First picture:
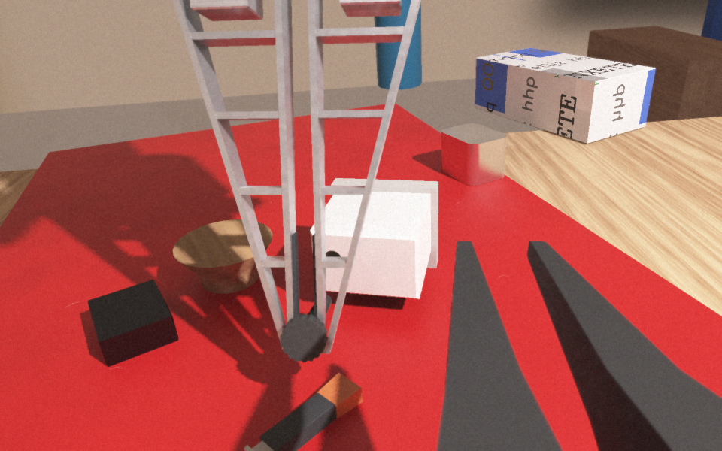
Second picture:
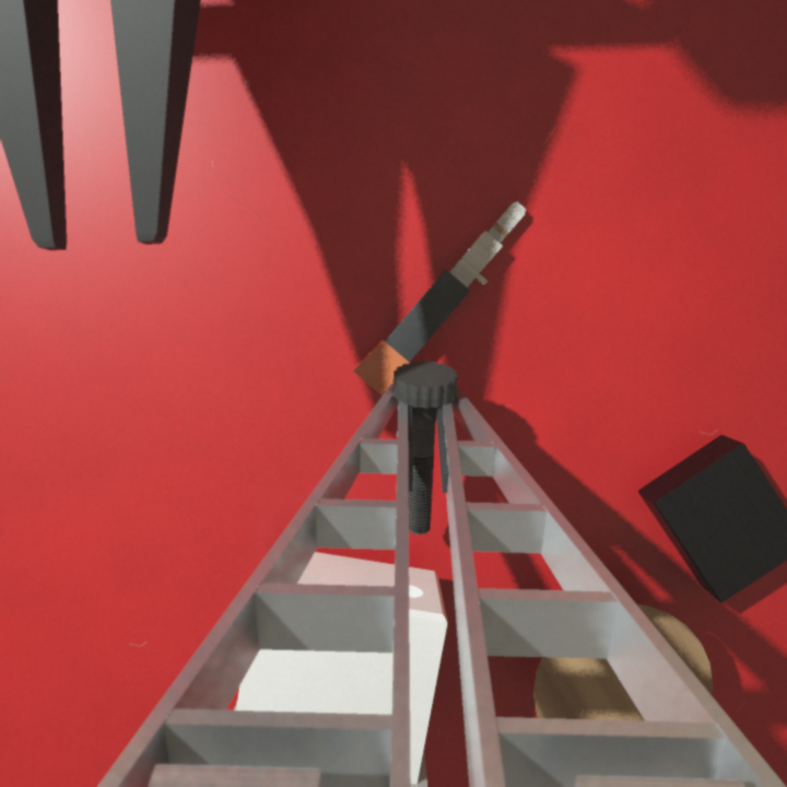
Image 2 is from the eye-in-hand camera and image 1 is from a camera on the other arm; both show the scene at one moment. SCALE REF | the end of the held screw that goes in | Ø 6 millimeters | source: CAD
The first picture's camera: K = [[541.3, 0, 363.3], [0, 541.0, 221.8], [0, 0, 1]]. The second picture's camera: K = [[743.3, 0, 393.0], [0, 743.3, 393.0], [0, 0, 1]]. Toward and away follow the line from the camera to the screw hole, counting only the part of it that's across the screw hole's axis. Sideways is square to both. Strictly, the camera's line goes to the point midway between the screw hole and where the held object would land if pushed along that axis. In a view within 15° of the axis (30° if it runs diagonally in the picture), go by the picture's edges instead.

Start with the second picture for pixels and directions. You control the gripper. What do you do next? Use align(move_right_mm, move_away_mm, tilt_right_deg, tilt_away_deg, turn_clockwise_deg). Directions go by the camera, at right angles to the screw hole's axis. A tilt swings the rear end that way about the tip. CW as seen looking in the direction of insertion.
align(0.0, -12.6, 6, 20, 0)

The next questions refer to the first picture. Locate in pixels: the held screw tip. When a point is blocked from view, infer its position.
(324, 301)

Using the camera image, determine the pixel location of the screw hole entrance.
(332, 258)

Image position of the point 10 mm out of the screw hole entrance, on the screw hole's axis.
(325, 272)

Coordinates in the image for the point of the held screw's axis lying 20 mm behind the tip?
(315, 317)

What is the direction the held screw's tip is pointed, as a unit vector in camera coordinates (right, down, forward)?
[0.09, -0.15, 0.98]

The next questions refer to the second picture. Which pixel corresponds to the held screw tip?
(418, 528)

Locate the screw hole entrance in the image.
(407, 590)

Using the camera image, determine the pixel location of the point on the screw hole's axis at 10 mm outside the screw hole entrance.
(415, 549)

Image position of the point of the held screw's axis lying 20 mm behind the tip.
(421, 459)

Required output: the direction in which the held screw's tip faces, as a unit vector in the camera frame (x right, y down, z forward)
[-0.02, 0.90, 0.44]

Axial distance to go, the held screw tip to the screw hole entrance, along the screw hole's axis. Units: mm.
11.5 mm

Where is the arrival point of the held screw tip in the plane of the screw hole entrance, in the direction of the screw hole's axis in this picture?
(410, 571)

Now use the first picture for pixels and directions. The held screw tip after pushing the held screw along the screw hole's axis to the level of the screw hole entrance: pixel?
(332, 284)
